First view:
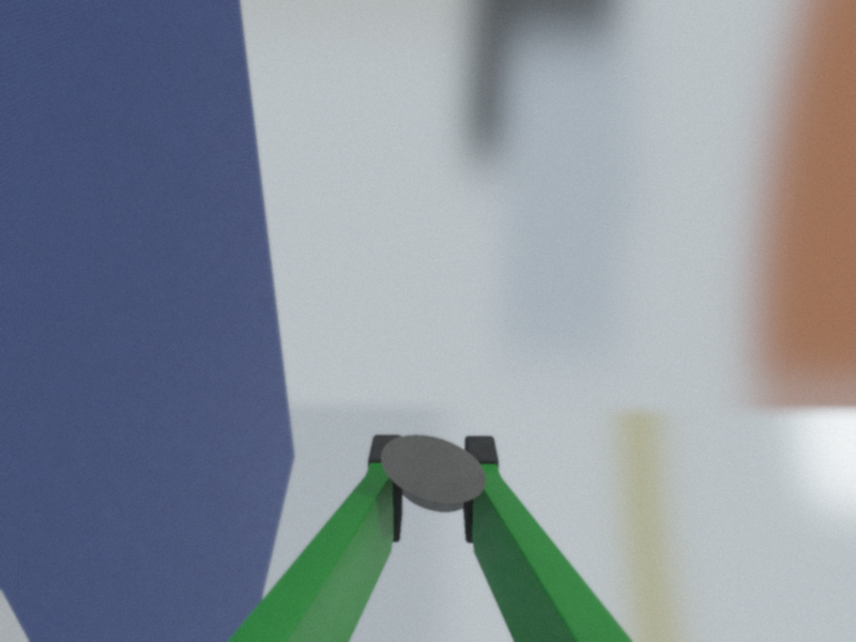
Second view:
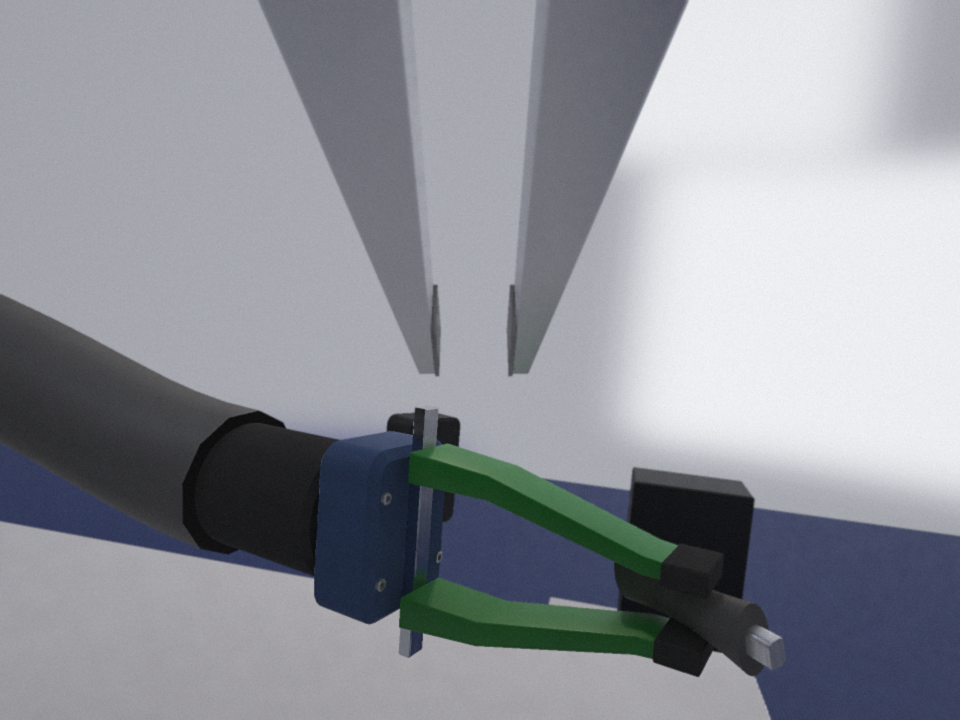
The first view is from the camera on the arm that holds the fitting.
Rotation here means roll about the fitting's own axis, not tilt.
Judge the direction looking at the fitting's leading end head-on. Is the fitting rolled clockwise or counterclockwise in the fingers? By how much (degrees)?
Counterclockwise, 17°
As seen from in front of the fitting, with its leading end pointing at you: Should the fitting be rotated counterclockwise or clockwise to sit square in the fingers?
Clockwise
